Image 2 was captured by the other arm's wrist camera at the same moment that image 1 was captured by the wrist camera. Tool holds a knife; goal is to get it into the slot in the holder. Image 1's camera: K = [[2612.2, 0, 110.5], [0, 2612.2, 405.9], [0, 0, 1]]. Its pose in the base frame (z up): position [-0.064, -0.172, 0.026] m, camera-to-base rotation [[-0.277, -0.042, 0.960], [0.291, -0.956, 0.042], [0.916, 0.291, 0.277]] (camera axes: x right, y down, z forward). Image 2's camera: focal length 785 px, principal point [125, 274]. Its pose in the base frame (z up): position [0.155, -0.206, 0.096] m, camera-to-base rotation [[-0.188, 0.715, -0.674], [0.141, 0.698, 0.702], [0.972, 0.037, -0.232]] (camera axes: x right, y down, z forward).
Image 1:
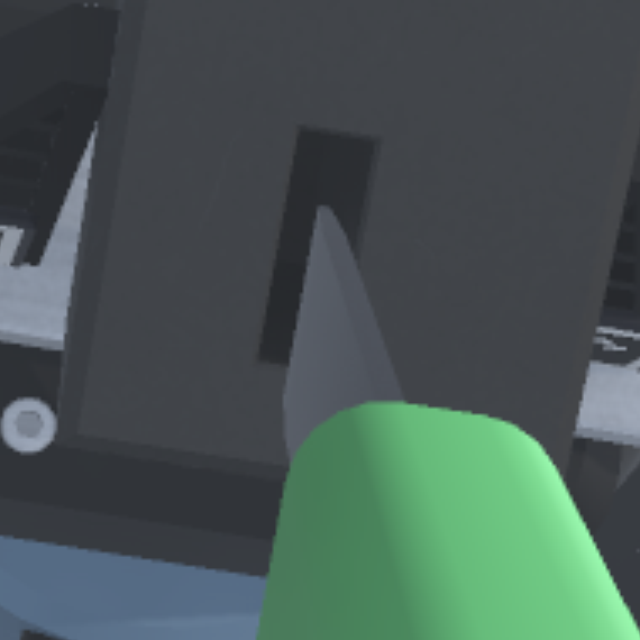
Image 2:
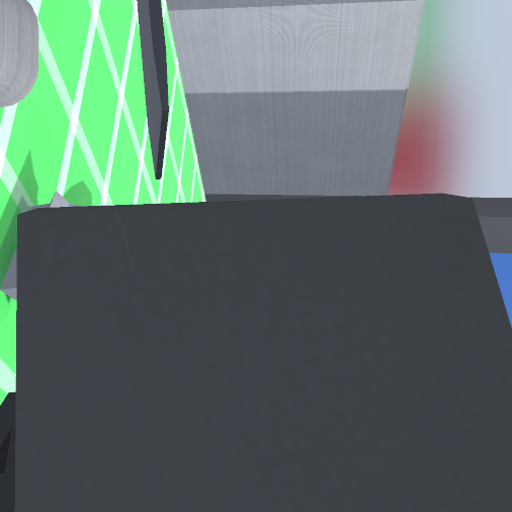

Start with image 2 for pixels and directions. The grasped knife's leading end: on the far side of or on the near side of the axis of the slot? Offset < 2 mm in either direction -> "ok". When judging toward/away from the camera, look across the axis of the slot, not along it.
ok

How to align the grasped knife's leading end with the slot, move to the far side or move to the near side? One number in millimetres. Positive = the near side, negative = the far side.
0.3

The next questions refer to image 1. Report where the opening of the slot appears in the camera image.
[315, 253]

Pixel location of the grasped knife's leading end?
[306, 302]

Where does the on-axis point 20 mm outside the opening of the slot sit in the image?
[337, 327]

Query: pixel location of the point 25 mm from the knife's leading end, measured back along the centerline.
[336, 418]

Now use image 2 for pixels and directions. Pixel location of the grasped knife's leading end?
[161, 147]

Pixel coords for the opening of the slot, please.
[194, 285]

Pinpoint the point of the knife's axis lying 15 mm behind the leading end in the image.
[151, 42]

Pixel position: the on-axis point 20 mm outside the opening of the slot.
[176, 121]

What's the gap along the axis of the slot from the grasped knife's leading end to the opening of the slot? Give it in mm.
17.0 mm

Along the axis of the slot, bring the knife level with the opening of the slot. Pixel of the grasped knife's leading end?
[175, 288]

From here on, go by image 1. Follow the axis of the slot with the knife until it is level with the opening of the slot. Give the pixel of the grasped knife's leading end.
[290, 242]

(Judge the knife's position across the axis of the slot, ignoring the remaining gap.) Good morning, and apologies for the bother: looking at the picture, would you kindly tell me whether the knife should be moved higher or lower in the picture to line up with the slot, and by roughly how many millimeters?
Lower, by 0.8 mm

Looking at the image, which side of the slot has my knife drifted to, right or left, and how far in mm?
Left, 1.7 mm

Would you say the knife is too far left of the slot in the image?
Yes
